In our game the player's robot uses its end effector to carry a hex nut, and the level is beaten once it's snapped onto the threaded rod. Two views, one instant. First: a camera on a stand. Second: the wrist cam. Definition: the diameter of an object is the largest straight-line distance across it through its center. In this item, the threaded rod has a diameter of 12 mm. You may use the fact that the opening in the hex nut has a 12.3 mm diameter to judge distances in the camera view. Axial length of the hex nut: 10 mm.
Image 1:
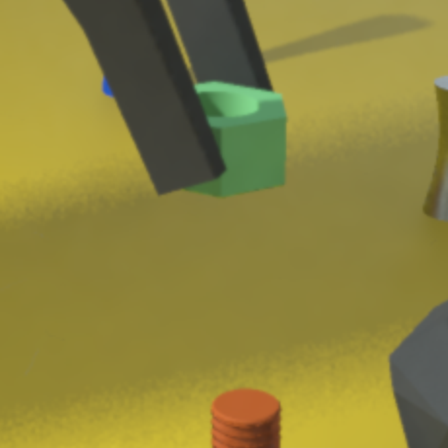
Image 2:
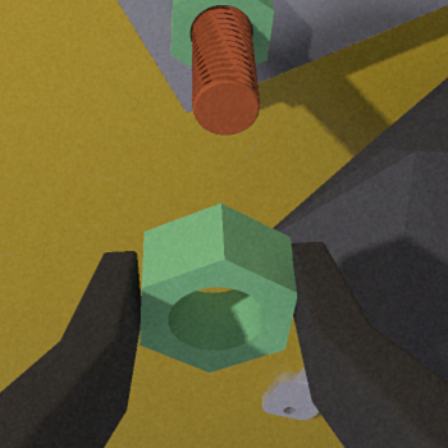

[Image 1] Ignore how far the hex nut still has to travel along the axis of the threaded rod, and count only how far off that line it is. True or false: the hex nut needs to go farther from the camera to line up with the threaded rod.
True
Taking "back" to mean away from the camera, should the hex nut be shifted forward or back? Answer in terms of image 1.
back
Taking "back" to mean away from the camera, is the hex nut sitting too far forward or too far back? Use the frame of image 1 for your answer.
too far forward
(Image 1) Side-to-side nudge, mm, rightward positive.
4.5 mm
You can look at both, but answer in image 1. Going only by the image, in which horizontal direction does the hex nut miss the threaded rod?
Leftward
